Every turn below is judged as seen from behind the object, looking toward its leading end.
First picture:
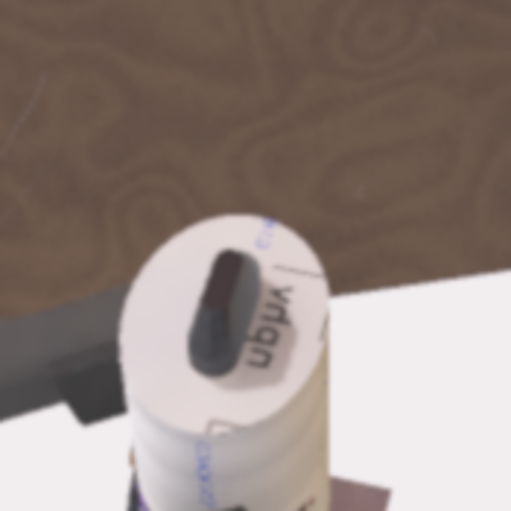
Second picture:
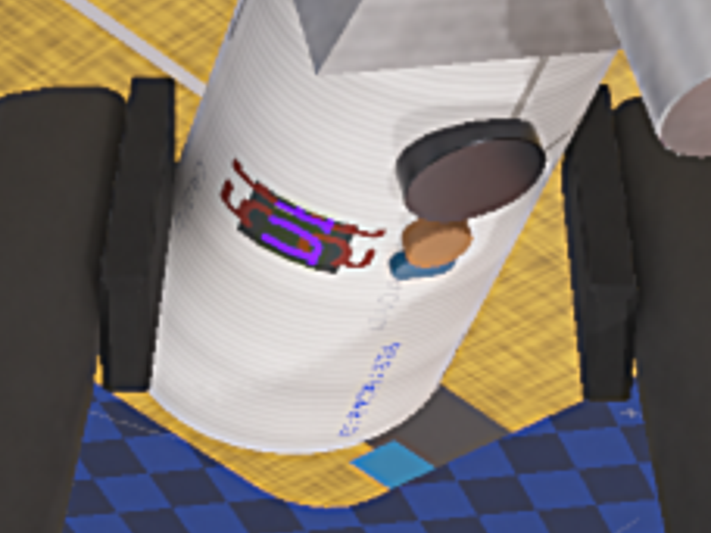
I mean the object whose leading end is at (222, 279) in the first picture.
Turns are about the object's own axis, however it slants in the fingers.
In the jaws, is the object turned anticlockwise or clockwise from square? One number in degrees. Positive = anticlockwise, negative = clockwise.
+16.7
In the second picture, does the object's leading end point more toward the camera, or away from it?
Away
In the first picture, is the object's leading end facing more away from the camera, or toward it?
Toward
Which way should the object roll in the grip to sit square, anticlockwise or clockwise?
Clockwise
